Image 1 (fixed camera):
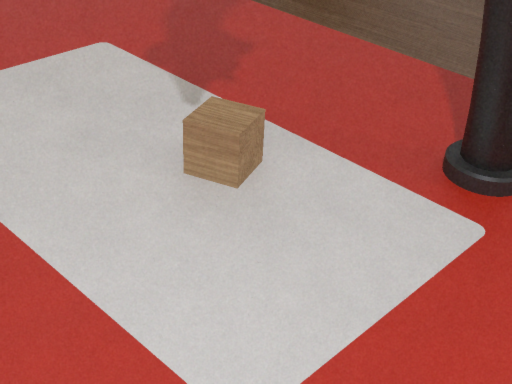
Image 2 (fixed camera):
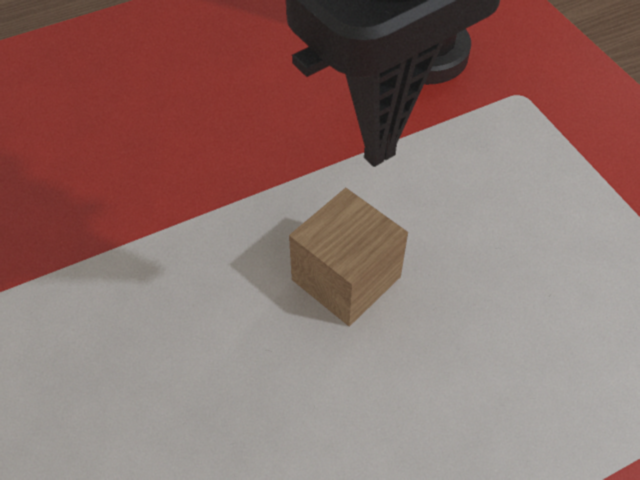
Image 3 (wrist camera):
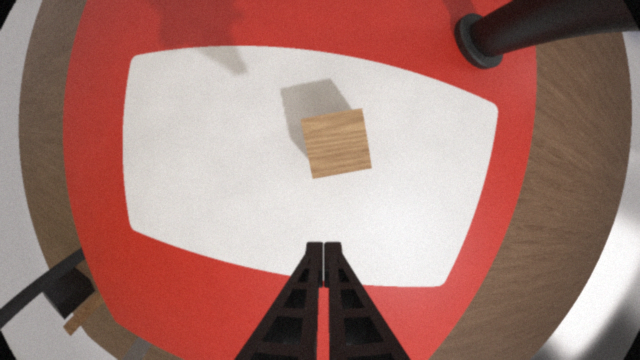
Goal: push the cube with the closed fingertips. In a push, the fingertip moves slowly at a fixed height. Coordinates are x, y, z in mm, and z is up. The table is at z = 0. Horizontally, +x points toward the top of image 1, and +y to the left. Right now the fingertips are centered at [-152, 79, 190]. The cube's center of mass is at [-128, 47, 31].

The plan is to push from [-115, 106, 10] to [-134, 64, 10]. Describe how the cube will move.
It slides, and turns counterclockwise by about 15° (seen from above).
